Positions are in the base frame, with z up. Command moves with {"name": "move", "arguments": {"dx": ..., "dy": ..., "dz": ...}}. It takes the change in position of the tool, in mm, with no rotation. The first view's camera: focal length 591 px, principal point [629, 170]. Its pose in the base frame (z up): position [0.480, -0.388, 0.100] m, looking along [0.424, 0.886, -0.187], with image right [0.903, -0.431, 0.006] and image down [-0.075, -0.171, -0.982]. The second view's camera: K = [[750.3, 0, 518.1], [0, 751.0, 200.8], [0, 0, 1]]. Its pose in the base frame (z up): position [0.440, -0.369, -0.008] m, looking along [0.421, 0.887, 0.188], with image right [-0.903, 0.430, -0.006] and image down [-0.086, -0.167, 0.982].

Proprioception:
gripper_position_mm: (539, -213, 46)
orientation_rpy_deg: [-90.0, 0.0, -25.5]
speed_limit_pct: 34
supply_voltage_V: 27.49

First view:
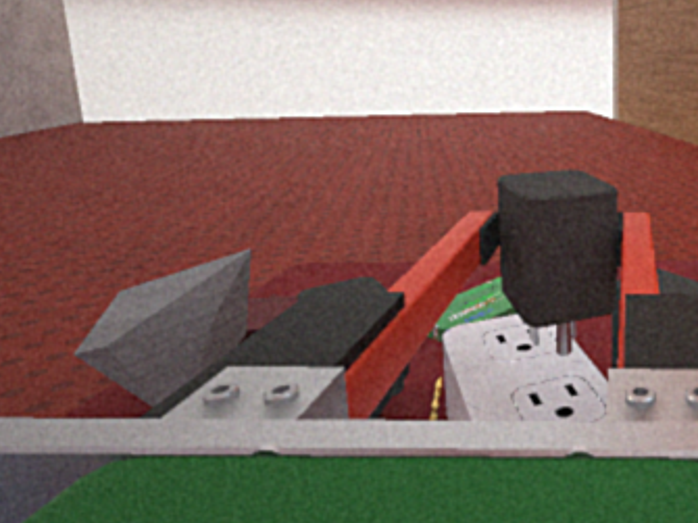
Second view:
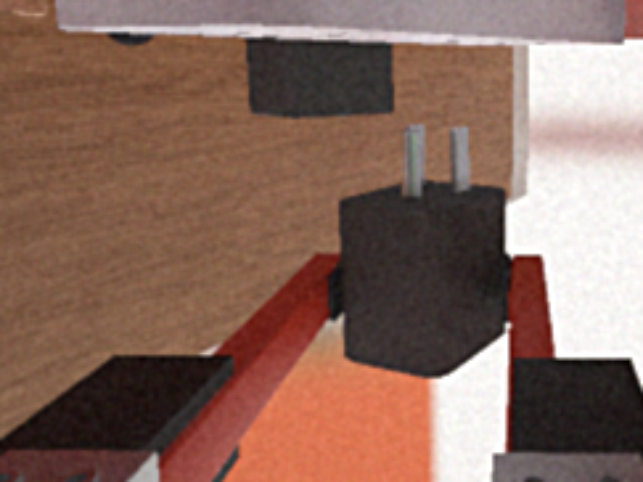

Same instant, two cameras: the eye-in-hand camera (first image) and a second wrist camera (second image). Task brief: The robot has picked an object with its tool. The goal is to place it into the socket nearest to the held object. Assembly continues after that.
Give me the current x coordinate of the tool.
539 mm
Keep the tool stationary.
{"name": "move", "arguments": {"dx": 0, "dy": 0, "dz": 0}}
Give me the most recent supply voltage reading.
27.49 V
